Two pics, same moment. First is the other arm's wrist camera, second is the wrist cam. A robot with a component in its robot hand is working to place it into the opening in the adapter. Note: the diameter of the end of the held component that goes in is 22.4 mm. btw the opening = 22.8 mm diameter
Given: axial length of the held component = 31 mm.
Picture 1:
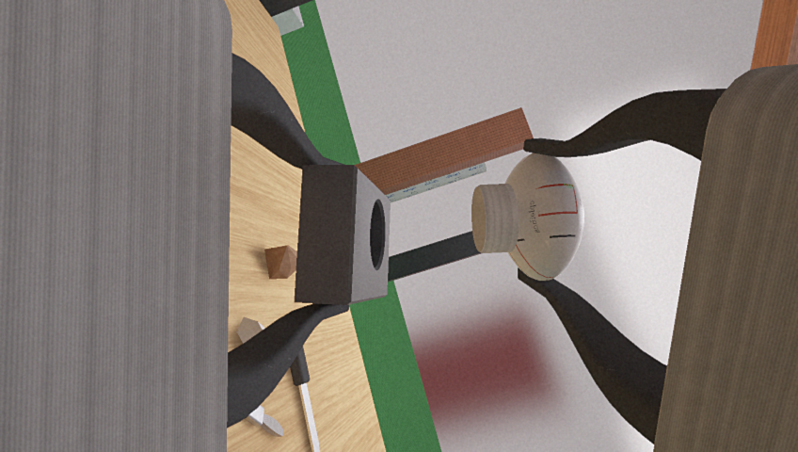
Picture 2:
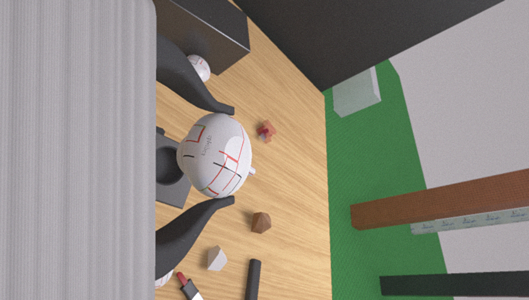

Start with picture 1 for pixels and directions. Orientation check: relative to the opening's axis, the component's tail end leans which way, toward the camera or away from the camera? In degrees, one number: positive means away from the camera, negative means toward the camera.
+11
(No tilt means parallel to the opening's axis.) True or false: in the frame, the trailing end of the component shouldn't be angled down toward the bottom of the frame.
False
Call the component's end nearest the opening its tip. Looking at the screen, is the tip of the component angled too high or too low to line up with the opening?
Too low
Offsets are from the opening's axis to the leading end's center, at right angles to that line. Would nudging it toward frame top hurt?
Yes
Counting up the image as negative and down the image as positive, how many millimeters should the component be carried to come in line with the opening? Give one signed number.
+6 mm
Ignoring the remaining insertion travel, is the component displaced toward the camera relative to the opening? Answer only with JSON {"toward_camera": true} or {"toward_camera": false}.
{"toward_camera": true}
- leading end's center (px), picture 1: [477, 219]
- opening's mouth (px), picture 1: [378, 234]
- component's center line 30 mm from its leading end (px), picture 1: [568, 215]
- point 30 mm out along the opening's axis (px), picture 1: [466, 236]
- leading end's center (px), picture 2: [193, 155]
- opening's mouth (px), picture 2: [167, 165]
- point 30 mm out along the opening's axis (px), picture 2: [191, 166]
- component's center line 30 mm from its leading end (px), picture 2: [235, 155]
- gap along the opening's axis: 34 mm
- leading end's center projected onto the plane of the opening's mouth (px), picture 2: [165, 155]
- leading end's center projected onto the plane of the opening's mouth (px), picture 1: [376, 218]
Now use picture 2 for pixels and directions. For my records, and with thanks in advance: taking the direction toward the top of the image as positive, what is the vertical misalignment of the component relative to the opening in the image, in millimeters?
+6 mm
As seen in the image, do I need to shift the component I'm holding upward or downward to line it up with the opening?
downward
